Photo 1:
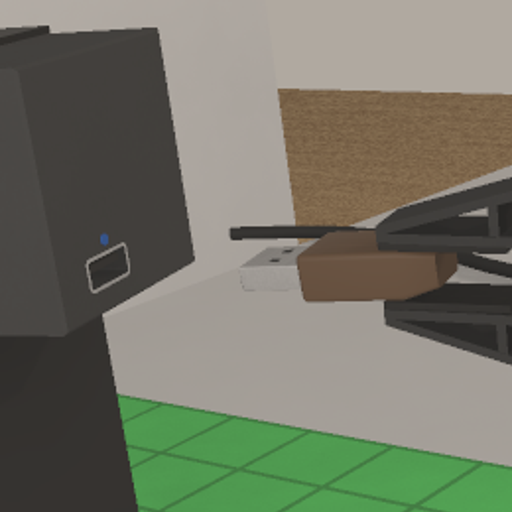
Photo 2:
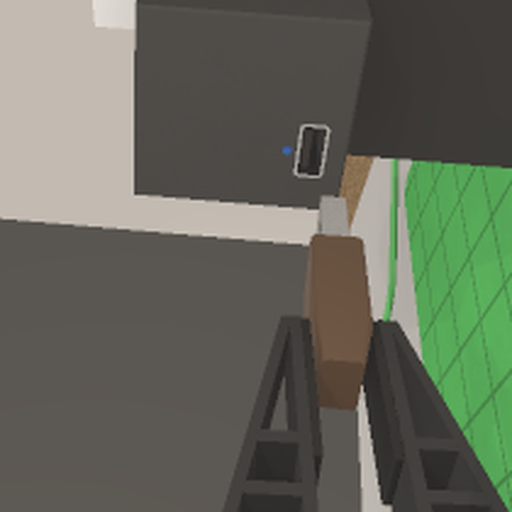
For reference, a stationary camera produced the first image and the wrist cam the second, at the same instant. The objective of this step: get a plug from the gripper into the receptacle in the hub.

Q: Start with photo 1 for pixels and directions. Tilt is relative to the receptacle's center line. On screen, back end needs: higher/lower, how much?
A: Lower, 1.9°

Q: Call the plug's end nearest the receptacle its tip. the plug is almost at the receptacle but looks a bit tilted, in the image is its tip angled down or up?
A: its tip is angled down.

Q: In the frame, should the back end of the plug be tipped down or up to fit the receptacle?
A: down

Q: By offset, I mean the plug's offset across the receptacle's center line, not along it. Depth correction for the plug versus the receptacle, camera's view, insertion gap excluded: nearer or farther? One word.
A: nearer

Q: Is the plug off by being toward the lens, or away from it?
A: Away from the lens, 4.1 mm.
